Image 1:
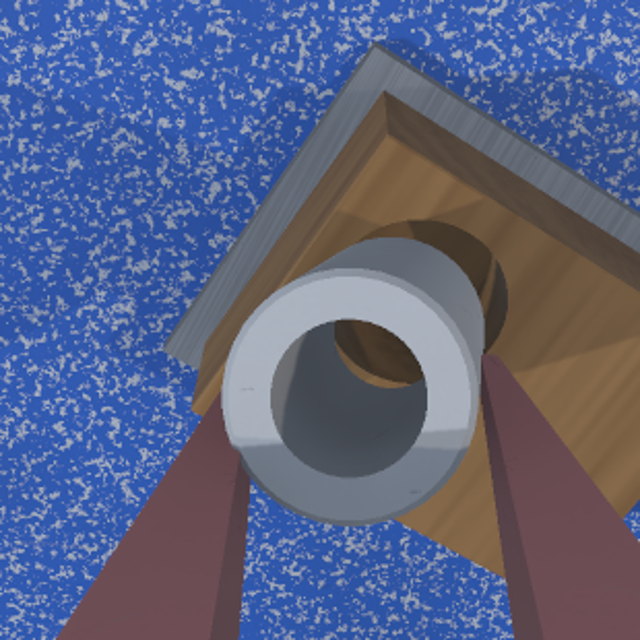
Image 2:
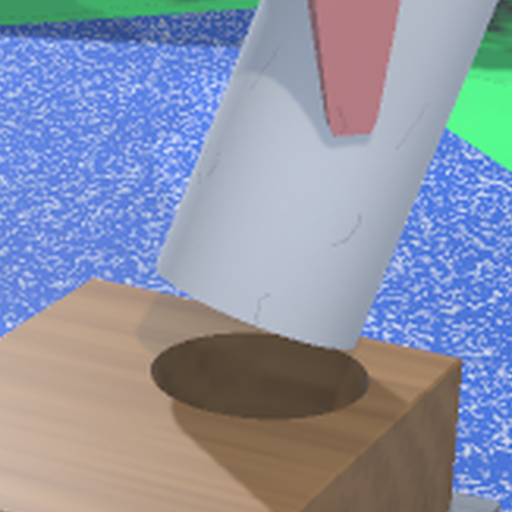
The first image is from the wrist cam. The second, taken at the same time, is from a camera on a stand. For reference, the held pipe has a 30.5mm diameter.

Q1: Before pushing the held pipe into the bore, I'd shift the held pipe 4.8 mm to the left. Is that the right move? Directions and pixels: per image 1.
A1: No. That move goes the wrong way. Tilt the held pipe's tail end 5° to the right and 21° away from the viewer, pivoting on its tip. Shift the held pipe 4.8 mm to the right. Then guide it straight in.

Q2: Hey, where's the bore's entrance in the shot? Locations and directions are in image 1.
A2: (417, 303)

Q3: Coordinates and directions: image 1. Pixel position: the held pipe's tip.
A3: (391, 330)

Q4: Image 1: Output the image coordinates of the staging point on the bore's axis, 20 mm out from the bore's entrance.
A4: (424, 362)

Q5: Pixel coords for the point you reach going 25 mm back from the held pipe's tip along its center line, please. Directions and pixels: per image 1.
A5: (375, 355)

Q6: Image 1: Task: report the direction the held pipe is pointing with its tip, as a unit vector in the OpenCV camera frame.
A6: [0.04, 0.01, 1.00]

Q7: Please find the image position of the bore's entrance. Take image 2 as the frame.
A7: (259, 374)

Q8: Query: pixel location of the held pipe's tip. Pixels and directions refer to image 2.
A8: (255, 304)

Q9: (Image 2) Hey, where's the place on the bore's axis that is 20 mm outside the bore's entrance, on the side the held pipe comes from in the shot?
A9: (266, 242)

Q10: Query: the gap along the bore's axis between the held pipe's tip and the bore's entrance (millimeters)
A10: 8.8

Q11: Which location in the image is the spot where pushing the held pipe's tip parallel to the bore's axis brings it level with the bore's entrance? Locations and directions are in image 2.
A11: (252, 361)

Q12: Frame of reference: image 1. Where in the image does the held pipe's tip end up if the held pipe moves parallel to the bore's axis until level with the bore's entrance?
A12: (389, 305)
